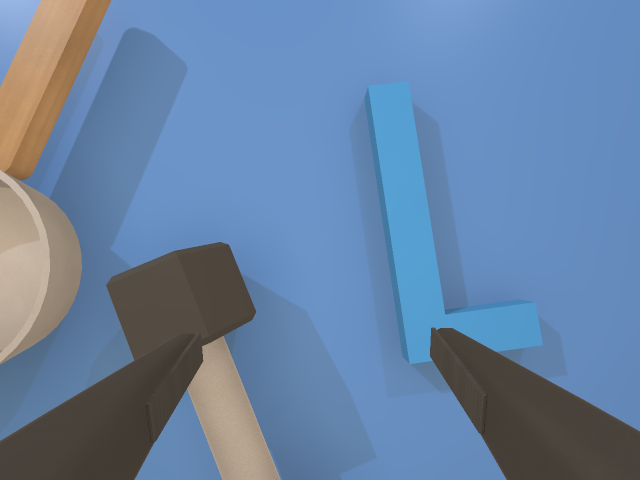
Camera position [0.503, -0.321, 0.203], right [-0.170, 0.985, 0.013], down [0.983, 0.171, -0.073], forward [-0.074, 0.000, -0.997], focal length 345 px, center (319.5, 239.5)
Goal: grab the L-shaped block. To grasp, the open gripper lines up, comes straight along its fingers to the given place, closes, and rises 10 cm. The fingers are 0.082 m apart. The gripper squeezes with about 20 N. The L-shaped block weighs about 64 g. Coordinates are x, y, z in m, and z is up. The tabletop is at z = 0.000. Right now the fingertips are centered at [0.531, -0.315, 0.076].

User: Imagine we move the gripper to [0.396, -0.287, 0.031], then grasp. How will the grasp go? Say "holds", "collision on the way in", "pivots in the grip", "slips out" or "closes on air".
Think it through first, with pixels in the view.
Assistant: Open fingertips: [335, 73] and [492, 71]
Their height above the table: 0.031 m
Way in: clear.
Between the pads: nothing. They close 0.015 m short of it.
Answer: closes on air

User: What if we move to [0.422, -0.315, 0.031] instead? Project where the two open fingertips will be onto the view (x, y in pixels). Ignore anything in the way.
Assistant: [272, 110] and [432, 108]

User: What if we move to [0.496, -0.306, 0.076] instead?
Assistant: [247, 253] and [469, 249]

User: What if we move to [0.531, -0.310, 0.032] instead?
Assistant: [242, 325] and [410, 322]
